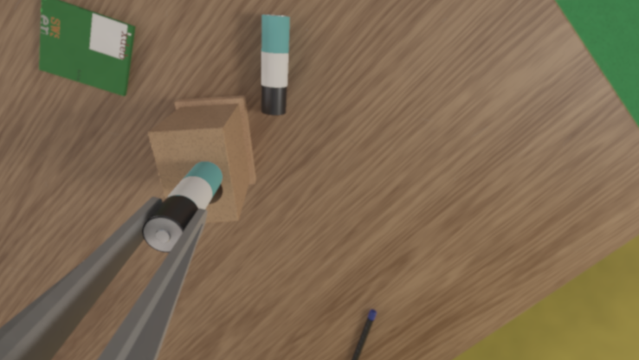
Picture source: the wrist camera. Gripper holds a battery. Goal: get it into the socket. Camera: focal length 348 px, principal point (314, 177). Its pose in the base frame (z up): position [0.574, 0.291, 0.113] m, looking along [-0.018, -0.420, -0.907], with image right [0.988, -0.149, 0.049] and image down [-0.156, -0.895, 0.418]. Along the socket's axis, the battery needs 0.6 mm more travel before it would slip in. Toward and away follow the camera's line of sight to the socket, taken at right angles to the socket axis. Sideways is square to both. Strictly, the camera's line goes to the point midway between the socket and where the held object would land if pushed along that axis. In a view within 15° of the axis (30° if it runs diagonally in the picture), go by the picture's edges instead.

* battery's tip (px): (207, 175)
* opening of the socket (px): (205, 189)
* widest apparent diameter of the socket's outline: 35 px
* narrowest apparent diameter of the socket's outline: 29 px
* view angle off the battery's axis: 28 degrees
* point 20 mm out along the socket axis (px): (197, 205)
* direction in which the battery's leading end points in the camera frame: [0.00, -0.39, 0.92]
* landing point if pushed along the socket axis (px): (207, 174)
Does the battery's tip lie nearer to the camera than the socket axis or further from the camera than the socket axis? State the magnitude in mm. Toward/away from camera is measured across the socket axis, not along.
nearer, 9 mm
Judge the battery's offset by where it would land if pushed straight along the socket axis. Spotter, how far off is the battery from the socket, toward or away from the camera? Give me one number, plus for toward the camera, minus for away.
+9 mm
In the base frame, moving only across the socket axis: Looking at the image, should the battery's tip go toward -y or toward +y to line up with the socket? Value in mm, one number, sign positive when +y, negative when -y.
-9
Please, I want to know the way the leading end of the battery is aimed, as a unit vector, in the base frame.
[0.04, -0.03, -1.00]
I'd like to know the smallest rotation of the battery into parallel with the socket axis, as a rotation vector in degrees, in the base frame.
[2, 3, 0]
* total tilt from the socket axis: 3 degrees
